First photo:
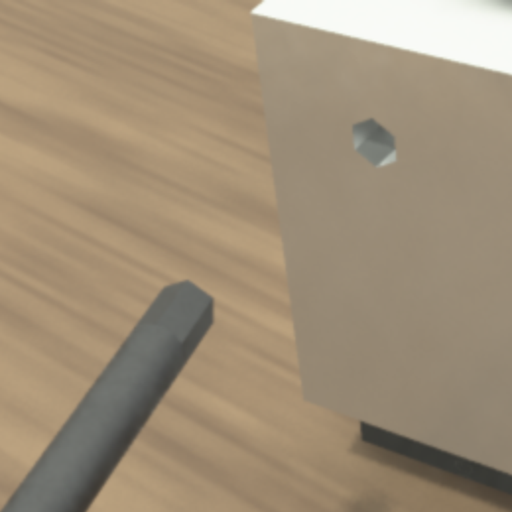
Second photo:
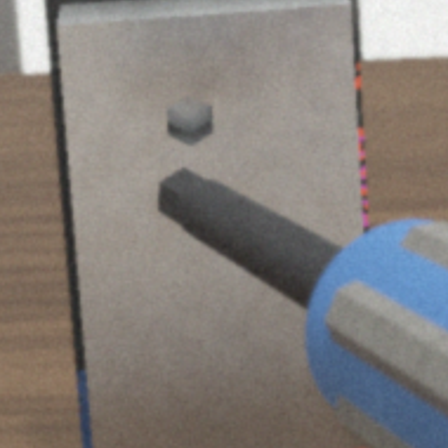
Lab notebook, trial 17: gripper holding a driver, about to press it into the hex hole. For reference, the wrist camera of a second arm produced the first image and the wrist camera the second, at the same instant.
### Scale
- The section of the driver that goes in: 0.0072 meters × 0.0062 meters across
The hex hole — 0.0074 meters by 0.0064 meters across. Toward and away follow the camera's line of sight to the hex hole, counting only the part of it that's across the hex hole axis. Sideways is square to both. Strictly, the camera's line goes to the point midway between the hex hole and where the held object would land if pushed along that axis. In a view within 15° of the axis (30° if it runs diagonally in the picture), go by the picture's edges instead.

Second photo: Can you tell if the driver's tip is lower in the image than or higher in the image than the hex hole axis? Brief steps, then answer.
Leading end at (182, 195), hex hole at (190, 121)
Gap along the axis ≈ 37.6 mm
Pushed straight in, it lands at (175, 127)
Its miss has a component of 6.1 px down in the image
Scale that way ≈ 6.97 px/mm
Offset = 6.1 / 6.97 = 0.9 mm
So: lower
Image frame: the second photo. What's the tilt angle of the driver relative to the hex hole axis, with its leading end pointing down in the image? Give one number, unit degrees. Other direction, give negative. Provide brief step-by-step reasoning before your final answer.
Leading end at (182, 195)
50 mm back along its center line: (317, 274)
If it were straight, that would be at (194, 322)
The difference has a component of 41.4 px up in the image
At about 9.6 px/mm, that's 41.4 / 9.6 = 4.3 mm
Its back end leans asin(4.3 / 50) = 5° that way, so its leading end points down in the image
So: 5
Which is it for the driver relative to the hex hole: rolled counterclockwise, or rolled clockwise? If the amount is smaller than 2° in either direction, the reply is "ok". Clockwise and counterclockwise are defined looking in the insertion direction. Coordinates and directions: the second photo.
clockwise
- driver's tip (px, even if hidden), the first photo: (190, 302)
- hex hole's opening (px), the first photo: (374, 143)
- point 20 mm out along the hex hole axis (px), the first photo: (287, 223)
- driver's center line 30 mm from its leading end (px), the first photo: (82, 457)
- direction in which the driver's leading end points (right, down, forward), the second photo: [-0.29, -0.12, 0.95]
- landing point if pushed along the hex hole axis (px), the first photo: (360, 144)
